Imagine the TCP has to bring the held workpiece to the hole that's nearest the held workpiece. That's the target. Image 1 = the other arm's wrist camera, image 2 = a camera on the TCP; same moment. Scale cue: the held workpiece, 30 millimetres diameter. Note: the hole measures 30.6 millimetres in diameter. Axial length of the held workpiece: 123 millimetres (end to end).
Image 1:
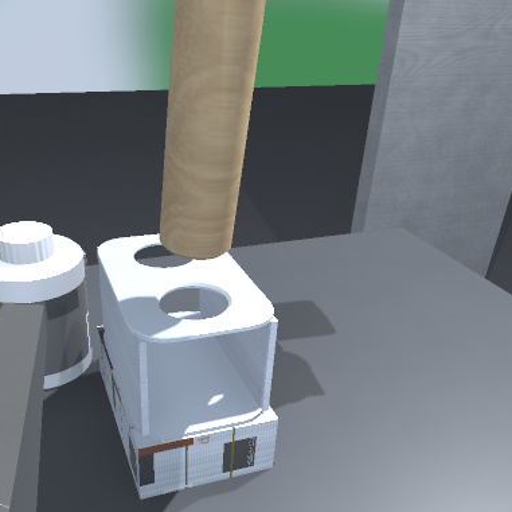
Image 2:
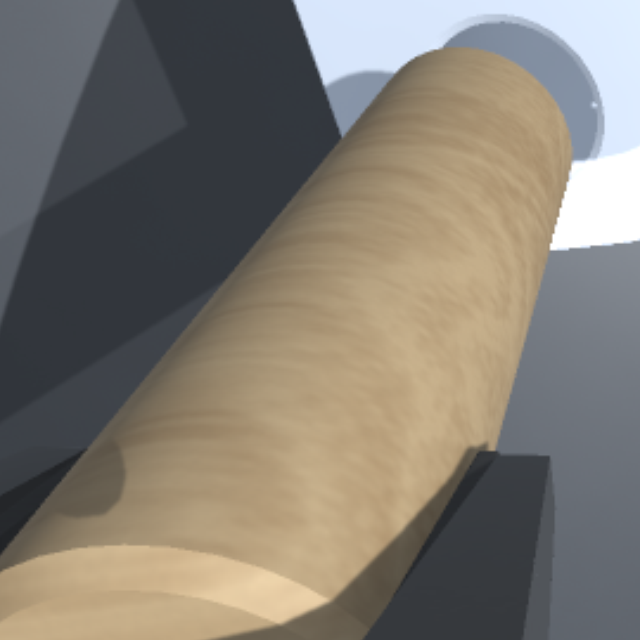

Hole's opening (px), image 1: (193, 300)
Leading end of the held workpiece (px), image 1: (195, 244)
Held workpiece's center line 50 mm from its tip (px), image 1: (207, 122)
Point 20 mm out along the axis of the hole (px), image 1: (194, 258)
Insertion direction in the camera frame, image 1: [-0.04, 0.85, 0.53]
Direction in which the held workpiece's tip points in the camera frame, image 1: [-0.12, 0.82, 0.57]
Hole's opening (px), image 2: (511, 112)
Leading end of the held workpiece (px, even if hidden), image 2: (478, 140)
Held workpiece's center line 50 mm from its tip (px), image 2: (411, 274)
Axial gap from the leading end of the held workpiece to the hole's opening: 25.4 mm
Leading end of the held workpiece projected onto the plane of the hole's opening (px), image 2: (512, 104)
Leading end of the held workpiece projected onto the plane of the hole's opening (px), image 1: (194, 298)

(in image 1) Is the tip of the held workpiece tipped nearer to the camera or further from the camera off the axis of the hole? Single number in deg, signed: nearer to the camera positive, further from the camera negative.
-3

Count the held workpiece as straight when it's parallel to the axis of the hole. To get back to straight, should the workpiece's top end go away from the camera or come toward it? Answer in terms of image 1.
Away

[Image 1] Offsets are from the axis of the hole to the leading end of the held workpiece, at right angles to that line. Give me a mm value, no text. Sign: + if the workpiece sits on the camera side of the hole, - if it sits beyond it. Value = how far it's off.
-1.6

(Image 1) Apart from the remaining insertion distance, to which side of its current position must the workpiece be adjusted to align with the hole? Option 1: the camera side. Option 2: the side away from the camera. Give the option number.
1

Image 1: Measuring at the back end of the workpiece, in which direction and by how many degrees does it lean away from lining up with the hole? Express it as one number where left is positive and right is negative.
-4°

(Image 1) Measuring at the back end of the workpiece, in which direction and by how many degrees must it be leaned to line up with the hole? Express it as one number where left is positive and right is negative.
+4°

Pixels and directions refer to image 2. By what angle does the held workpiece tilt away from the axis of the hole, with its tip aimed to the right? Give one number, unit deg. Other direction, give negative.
-4

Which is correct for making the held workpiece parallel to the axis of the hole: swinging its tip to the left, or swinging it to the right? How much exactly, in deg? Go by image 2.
Right, 4°
